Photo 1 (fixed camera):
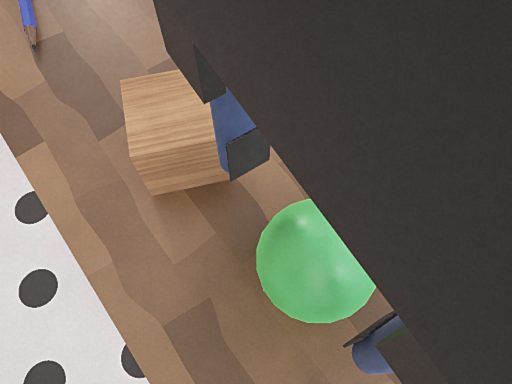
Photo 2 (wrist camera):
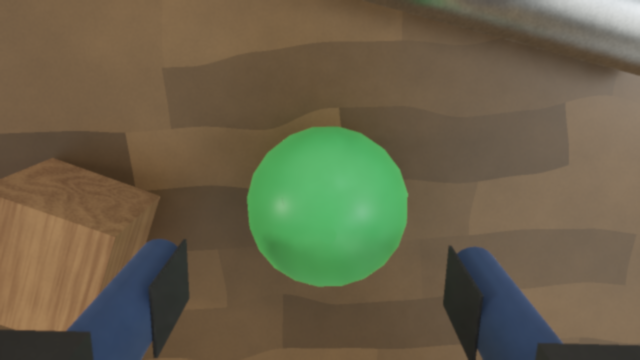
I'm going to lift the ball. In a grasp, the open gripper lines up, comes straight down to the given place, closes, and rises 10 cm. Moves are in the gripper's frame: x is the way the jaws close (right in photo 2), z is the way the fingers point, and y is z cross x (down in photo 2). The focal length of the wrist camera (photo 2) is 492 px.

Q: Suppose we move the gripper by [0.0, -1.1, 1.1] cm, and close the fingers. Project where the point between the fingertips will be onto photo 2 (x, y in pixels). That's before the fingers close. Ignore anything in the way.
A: [318, 221]

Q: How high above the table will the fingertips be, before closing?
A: 4.7 cm

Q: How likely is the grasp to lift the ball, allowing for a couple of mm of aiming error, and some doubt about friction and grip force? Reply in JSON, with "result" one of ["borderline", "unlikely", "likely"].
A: {"result": "unlikely"}
